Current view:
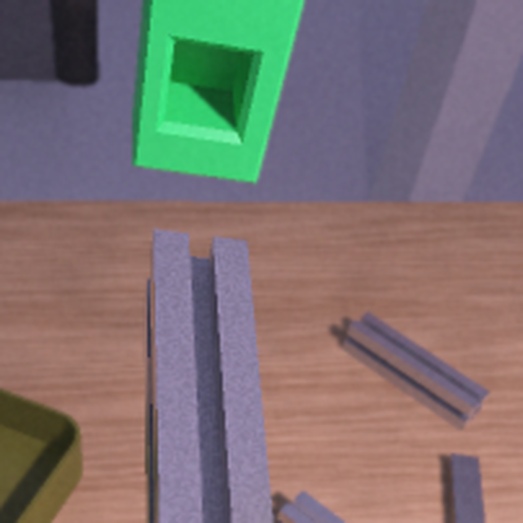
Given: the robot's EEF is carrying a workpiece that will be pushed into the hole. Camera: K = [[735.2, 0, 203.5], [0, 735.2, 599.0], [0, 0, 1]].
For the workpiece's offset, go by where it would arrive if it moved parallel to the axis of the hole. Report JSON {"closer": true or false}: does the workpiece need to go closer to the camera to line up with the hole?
{"closer": false}
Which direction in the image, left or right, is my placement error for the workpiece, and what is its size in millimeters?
Left, 6.0 mm
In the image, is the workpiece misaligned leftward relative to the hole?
Yes
